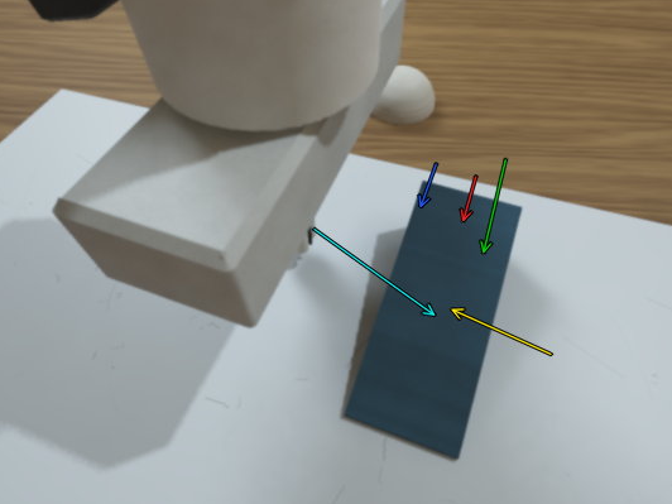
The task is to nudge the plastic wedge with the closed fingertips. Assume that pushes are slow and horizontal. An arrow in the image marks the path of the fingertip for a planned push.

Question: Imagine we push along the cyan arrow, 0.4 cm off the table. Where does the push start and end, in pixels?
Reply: From (314, 229) to (433, 314)

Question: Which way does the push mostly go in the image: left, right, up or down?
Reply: right

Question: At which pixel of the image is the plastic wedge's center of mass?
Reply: (444, 284)

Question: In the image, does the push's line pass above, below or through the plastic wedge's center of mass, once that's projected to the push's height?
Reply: Below it

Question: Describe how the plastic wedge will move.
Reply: It slides, and turns counterclockwise by about 20° (seen from above).
